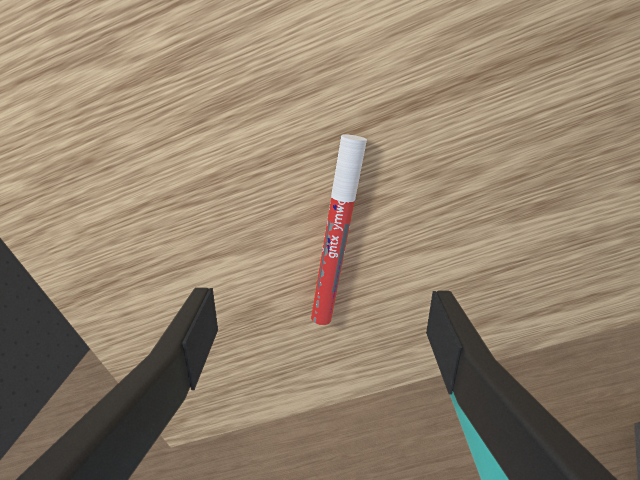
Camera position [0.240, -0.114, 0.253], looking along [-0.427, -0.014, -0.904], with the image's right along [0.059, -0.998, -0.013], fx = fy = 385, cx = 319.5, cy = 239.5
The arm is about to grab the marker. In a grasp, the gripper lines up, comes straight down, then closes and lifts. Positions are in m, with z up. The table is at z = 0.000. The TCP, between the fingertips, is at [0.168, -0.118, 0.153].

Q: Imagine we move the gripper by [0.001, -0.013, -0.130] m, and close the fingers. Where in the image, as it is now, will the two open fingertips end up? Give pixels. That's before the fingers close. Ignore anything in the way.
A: [290, 185] and [398, 186]

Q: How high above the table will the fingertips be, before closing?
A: 0.023 m

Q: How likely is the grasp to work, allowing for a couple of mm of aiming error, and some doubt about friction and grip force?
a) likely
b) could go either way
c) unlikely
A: c

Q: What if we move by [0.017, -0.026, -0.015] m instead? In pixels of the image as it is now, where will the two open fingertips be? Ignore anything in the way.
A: [301, 243] and [504, 246]

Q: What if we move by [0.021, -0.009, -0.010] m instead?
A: [249, 238] and [461, 240]

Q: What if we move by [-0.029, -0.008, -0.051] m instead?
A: [264, 297] and [408, 299]
